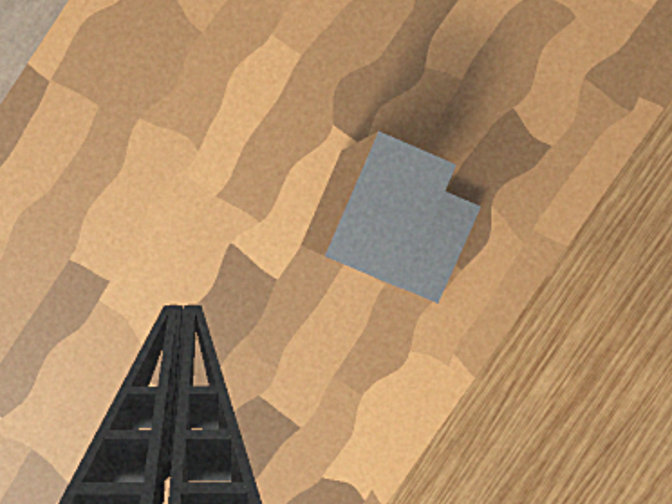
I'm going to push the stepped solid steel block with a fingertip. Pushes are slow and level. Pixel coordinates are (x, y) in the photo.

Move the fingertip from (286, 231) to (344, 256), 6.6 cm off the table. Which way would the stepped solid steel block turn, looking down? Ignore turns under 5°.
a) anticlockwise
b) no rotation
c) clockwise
a
